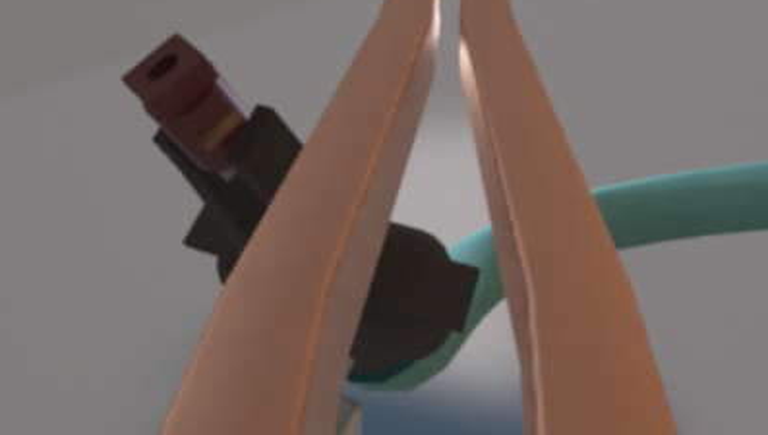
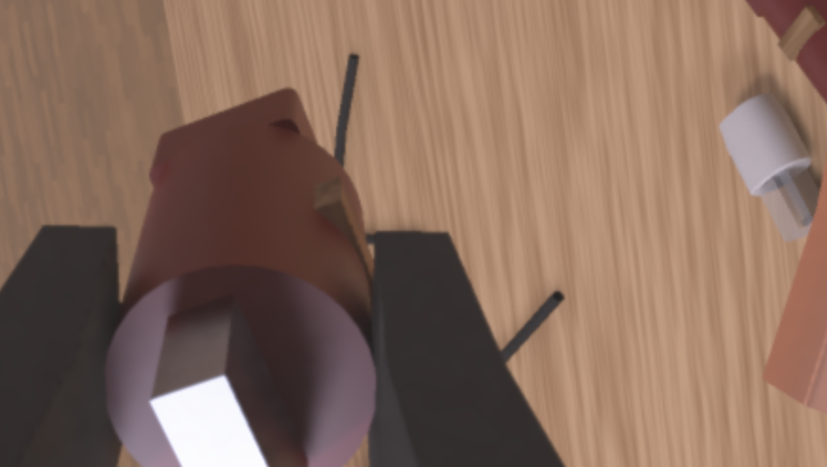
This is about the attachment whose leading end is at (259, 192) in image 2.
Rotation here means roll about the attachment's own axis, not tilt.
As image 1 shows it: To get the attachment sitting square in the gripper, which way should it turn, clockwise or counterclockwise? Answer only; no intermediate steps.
Counterclockwise

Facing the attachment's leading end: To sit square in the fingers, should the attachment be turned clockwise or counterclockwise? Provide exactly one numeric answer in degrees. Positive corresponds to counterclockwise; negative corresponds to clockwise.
21.8

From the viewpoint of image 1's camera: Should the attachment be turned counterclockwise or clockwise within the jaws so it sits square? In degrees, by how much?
Counterclockwise, 21.8°

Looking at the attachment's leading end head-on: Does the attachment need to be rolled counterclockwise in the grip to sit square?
Yes

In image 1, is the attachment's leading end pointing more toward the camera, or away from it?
Toward
